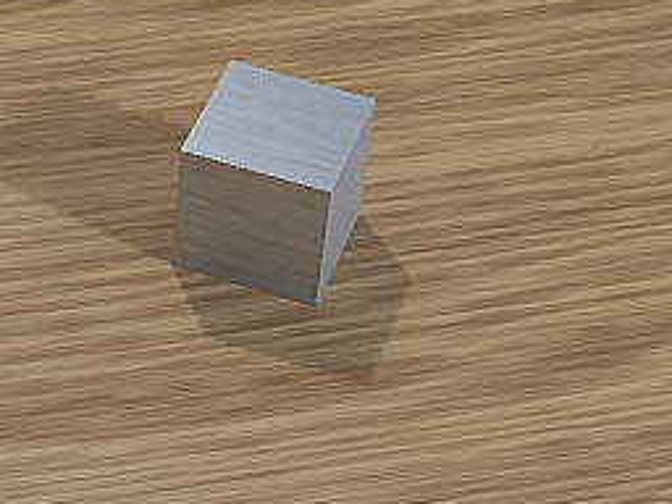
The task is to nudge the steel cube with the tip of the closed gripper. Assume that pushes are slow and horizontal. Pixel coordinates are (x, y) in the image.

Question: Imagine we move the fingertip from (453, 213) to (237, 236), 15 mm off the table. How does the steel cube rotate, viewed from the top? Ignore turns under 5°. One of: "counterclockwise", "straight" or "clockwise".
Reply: clockwise
